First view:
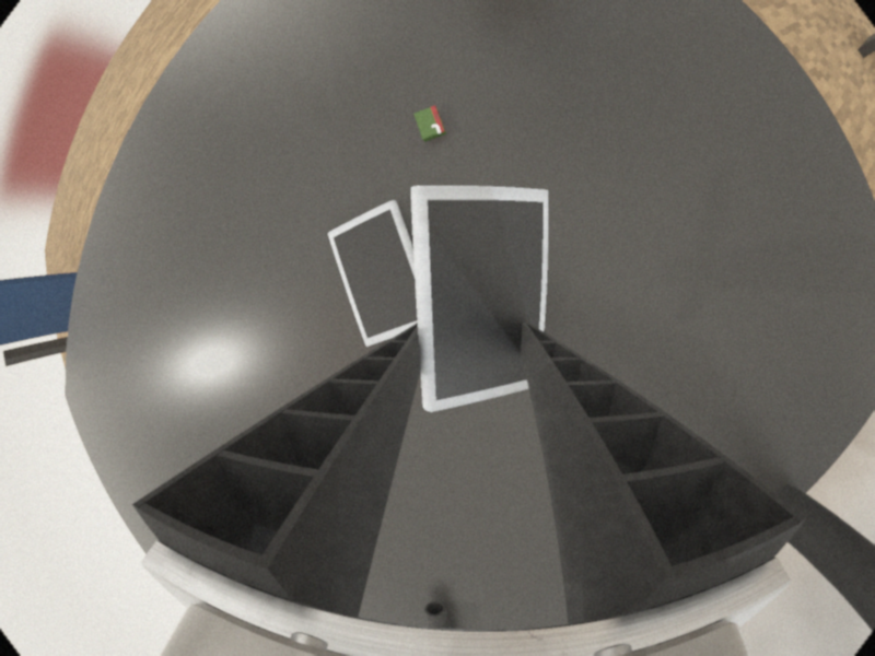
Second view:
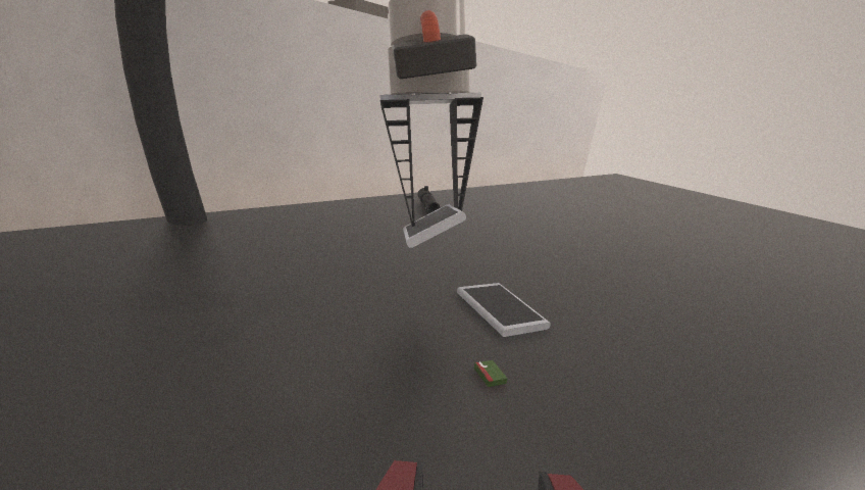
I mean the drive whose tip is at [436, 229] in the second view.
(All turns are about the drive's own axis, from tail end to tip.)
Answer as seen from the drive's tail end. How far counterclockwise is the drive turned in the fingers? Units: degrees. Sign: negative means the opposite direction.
-24
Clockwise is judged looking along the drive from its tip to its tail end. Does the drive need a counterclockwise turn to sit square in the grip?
No
